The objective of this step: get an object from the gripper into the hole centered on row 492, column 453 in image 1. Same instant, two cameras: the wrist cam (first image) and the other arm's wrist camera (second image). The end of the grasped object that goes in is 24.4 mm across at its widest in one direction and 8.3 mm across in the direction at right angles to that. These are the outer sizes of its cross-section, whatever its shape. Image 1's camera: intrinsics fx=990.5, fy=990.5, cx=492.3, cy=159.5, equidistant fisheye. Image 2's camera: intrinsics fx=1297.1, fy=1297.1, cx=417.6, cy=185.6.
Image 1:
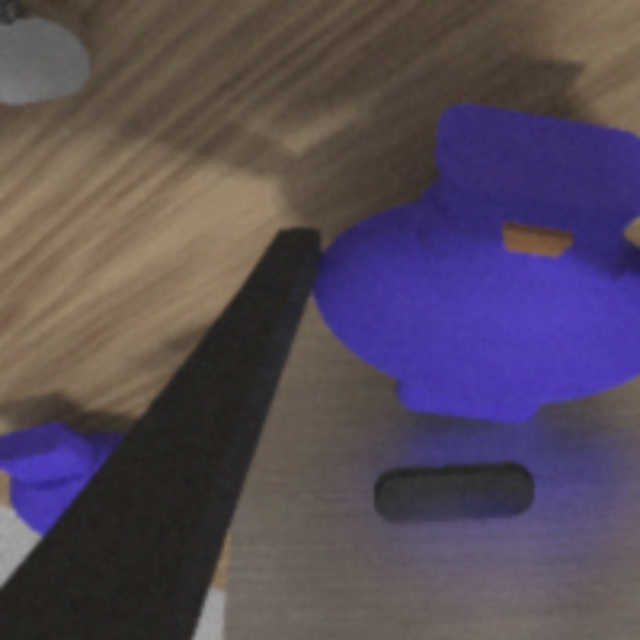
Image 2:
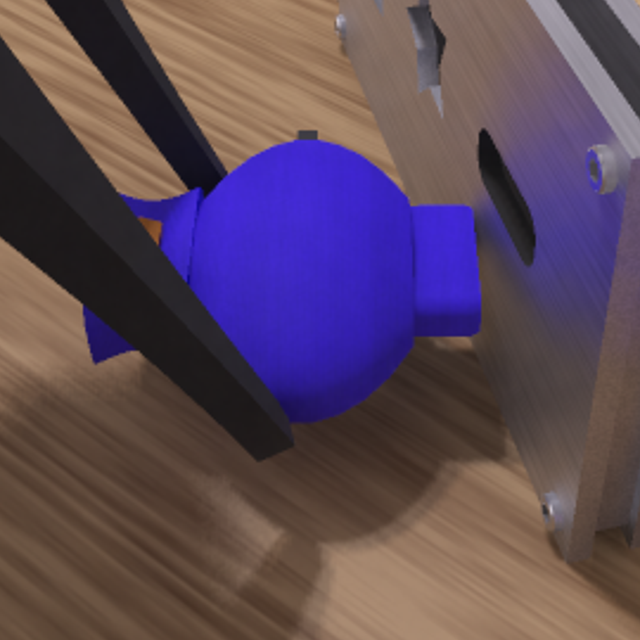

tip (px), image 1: (465, 397)
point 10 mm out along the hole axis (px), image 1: (449, 466)
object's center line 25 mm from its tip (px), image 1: (495, 312)
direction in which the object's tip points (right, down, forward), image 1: [-0.20, 0.69, 0.69]
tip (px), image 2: (475, 268)
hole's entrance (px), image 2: (505, 195)
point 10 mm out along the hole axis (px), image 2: (441, 205)
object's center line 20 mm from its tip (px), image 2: (349, 270)
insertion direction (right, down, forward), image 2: [0.96, -0.15, 0.23]
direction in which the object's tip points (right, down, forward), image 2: [1.00, -0.01, 0.04]
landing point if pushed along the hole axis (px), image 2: (492, 265)
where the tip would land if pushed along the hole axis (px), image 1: (466, 405)
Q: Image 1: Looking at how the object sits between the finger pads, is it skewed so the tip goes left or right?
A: left
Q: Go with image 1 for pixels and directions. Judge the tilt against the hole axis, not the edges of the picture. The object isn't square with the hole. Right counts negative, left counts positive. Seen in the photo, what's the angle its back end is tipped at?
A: -13°
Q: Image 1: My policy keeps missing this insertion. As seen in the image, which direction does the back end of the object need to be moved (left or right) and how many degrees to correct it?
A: Left, 13 degrees
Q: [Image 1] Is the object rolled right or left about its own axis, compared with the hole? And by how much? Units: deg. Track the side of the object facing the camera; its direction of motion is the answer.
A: 4° left
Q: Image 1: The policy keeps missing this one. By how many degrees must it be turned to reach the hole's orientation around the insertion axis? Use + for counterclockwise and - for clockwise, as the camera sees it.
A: 4°
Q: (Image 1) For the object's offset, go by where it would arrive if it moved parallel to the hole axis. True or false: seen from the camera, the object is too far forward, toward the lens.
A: False
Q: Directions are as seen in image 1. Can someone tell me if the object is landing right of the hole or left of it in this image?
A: It's landing right of it.
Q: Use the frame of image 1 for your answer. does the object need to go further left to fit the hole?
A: yes
